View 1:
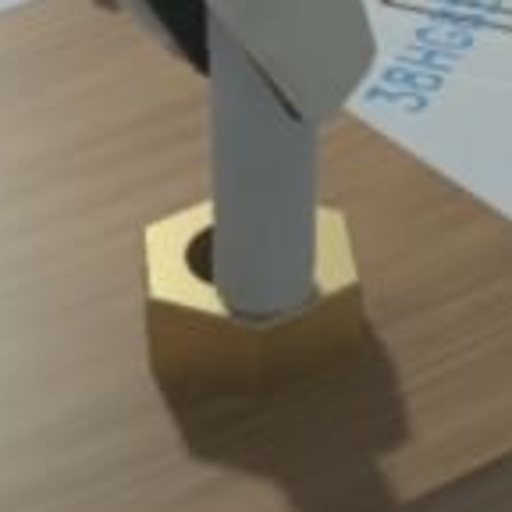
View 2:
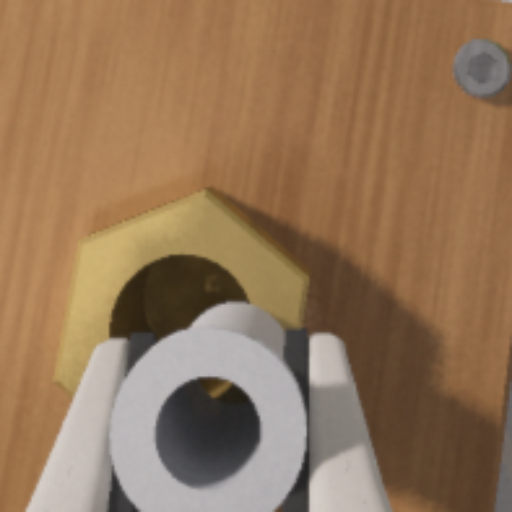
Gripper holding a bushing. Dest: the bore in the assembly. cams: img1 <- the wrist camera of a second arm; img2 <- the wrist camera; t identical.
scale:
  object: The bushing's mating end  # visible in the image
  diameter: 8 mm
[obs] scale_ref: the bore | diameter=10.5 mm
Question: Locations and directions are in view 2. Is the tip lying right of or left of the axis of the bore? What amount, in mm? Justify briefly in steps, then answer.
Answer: Tip at [235, 360], bore at [181, 330]
Gap along the axis ≈ 0.1 mm
Pushed straight in, it lands at [235, 360]
Its miss has a component of 54.5 px right
Scale that way ≈ 13.91 px/mm
Offset = 54.5 / 13.91 = 3.9 mm
So: Right, 3.9 mm
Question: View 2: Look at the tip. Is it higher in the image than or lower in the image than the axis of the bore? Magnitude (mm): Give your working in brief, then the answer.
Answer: Tip at [235, 360], bore at [181, 330]
Gap along the axis ≈ 0.1 mm
Pushed straight in, it lands at [235, 360]
Its miss has a component of 30.5 px down in the image
Scale that way ≈ 14.73 px/mm
Offset = 30.5 / 14.73 = 2.1 mm
So: Lower, 2.1 mm
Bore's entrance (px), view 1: [248, 253]
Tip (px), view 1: [264, 282]
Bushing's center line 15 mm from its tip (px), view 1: [264, 120]
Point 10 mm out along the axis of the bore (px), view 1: [247, 148]
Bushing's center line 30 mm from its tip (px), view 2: [211, 423]
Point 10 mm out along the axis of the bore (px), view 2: [171, 345]
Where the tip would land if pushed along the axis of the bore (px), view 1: [264, 284]
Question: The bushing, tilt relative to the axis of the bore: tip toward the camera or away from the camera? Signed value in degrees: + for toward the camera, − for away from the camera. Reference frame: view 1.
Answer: 0
